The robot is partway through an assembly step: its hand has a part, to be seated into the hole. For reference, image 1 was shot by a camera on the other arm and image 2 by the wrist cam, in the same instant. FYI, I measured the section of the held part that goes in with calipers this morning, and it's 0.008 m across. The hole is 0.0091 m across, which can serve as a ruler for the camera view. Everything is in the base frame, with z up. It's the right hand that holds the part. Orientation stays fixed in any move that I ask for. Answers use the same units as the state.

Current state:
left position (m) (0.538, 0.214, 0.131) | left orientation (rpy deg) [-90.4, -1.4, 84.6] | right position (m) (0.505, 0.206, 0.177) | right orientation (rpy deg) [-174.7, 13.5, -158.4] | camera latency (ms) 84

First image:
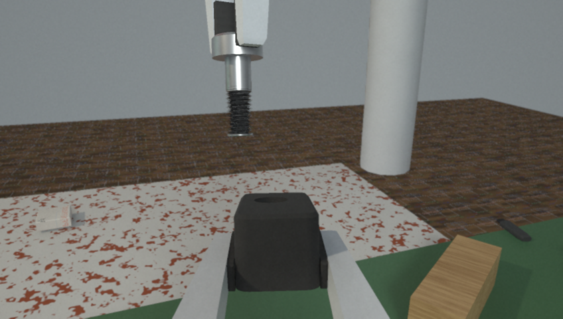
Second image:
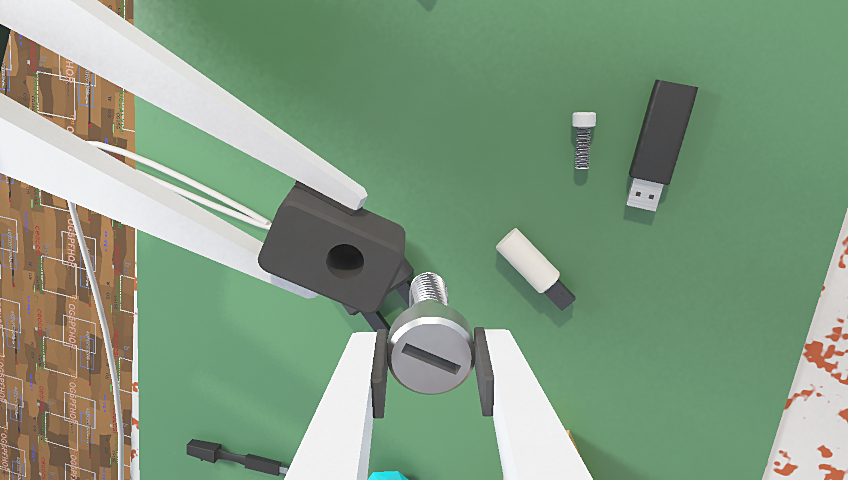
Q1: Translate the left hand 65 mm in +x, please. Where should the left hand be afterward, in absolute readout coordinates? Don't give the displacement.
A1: (0.603, 0.214, 0.131)
